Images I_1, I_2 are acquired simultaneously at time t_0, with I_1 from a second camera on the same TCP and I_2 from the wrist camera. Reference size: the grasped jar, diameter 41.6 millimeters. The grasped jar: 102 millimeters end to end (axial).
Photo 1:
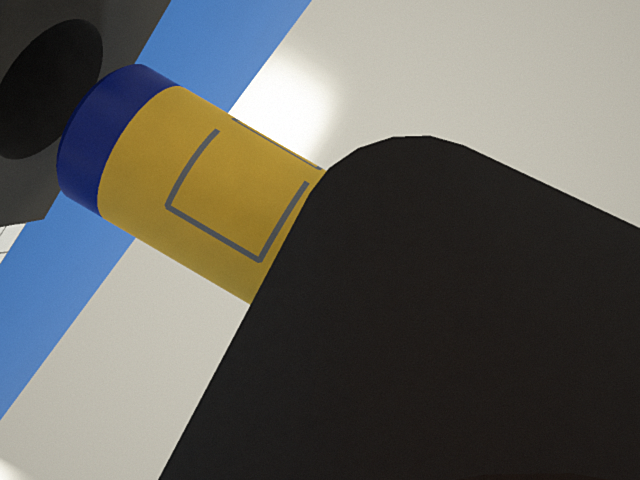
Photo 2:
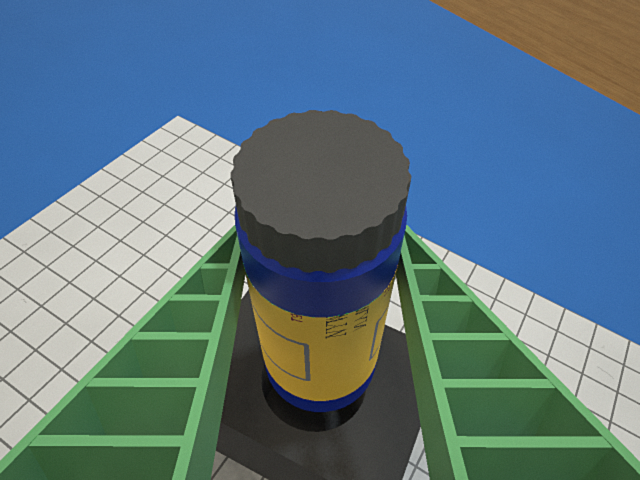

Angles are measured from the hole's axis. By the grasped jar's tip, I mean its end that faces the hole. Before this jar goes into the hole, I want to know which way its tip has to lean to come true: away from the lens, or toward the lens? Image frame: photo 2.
Toward the lens
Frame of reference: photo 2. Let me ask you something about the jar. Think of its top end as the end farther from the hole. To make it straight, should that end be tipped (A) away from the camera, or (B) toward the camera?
A
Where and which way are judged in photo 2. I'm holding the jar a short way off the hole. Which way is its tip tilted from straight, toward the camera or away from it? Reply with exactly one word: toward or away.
away
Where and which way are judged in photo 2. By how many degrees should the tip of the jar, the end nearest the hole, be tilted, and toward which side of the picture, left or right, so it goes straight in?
4° to the left
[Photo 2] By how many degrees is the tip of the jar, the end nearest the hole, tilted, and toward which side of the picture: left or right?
4° to the right
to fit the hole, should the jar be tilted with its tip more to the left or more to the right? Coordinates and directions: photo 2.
left
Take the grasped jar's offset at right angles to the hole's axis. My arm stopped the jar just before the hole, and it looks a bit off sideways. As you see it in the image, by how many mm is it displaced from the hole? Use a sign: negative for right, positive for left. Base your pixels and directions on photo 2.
-1.0 mm
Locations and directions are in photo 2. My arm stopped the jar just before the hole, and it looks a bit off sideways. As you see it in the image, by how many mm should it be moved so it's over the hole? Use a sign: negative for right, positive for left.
+1.0 mm
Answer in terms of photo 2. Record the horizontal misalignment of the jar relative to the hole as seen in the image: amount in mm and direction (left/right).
1.0 mm right
